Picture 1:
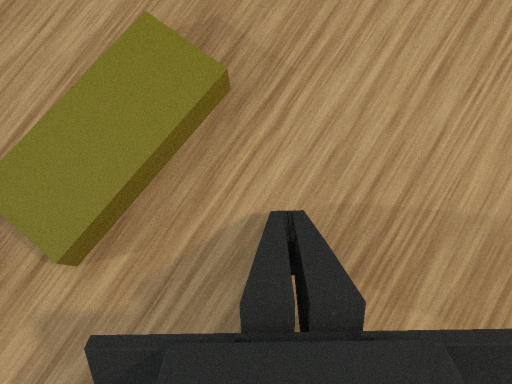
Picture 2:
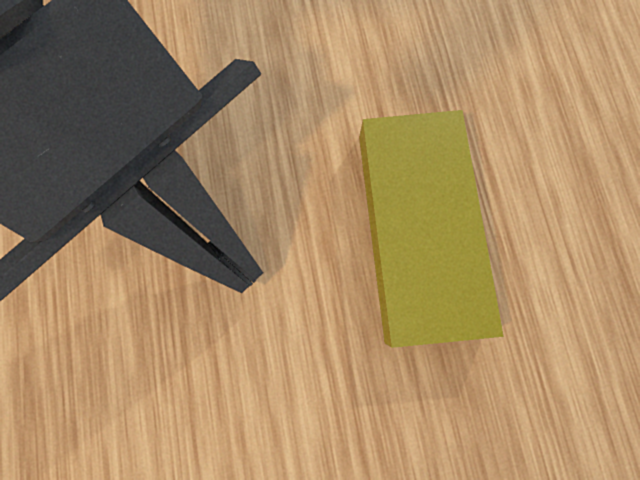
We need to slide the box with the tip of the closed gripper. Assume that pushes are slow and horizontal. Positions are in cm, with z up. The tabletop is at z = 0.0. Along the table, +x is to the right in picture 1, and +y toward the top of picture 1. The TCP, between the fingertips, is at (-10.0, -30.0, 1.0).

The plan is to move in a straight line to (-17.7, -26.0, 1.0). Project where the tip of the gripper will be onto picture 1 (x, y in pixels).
(124, 144)

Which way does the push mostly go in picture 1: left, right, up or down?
left

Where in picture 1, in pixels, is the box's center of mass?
(111, 135)

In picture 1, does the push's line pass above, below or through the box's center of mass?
Through it

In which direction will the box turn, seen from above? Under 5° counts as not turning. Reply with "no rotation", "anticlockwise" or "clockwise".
no rotation
